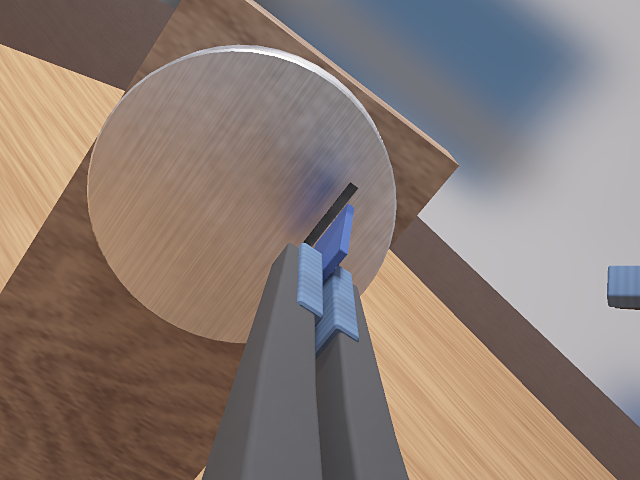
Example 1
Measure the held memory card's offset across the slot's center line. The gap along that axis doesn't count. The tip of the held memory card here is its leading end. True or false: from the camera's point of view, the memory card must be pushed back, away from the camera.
False
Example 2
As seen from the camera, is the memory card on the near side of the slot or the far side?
far
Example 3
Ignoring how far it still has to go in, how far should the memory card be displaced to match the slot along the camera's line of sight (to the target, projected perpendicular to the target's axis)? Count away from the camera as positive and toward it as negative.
-1.4 mm
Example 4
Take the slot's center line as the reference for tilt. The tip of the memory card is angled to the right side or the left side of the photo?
It is angled to the right side.
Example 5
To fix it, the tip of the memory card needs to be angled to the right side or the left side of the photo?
It needs to be angled to the left side.
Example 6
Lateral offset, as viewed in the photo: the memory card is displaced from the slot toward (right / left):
Left
